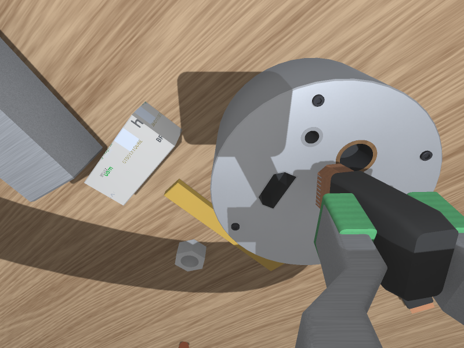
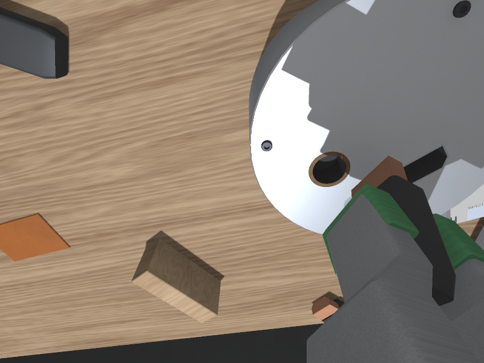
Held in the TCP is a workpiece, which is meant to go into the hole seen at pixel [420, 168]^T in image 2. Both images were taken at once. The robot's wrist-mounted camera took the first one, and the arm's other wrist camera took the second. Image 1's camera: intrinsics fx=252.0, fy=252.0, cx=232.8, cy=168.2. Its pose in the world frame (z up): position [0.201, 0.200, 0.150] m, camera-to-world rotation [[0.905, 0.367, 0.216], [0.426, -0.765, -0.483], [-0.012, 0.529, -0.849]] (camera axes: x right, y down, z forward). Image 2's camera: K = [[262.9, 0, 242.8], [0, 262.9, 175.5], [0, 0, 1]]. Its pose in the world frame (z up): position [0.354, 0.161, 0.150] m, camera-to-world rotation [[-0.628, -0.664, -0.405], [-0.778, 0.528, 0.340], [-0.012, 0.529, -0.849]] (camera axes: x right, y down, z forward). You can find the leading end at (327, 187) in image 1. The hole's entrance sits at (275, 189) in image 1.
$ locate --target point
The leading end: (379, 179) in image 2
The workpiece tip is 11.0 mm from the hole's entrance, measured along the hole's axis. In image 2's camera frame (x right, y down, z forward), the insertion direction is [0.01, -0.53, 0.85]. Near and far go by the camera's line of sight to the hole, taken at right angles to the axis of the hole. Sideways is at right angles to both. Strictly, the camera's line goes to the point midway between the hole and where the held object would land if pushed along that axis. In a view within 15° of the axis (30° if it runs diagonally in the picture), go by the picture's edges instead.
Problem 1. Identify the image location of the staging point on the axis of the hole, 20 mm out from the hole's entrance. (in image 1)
(280, 215)

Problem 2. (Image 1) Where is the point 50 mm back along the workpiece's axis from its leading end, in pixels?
(415, 255)

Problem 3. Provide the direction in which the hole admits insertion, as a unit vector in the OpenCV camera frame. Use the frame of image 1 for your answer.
[0.01, -0.53, 0.85]

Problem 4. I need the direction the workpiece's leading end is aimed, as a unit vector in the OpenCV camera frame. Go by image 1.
[-0.15, -0.32, 0.94]

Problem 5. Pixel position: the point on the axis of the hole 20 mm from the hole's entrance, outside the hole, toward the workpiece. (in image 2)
(447, 193)

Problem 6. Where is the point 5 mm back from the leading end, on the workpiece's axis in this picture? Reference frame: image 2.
(380, 186)

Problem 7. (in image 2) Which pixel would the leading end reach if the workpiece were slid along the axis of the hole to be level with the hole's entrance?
(369, 166)

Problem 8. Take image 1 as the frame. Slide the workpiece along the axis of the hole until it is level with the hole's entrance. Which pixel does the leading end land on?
(320, 174)

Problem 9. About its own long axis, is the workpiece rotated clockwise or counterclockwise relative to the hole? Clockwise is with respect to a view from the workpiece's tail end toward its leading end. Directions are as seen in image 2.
Counterclockwise

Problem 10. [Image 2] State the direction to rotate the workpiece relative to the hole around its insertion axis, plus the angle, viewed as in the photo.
clockwise, 27°

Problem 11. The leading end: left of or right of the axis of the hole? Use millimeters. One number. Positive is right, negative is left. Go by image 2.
-15.3

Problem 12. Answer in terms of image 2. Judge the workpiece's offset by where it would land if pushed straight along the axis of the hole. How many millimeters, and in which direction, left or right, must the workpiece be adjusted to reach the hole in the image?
15.3 mm, right

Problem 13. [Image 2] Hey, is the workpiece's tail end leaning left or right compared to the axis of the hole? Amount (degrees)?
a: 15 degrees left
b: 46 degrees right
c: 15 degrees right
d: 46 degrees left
a

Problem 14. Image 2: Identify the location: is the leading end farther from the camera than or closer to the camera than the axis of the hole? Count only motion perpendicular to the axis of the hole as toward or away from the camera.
Closer
